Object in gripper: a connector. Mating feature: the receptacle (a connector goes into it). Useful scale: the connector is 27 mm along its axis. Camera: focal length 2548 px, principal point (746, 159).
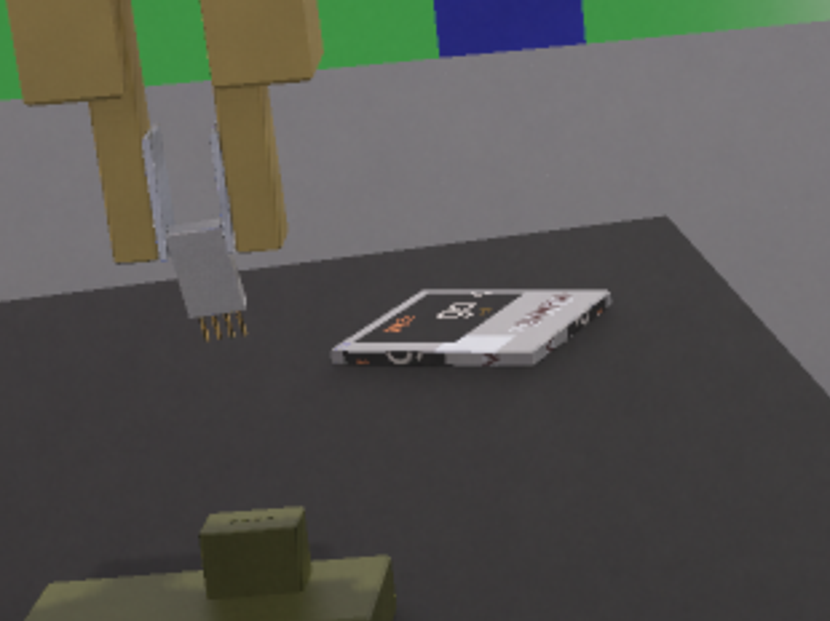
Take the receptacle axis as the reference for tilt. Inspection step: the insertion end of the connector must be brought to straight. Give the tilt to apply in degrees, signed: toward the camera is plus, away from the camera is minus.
19°
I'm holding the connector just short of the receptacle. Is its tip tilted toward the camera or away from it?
Away from the camera.
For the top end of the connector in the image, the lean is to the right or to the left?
left
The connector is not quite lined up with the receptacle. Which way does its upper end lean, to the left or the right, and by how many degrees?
To the left, 7°
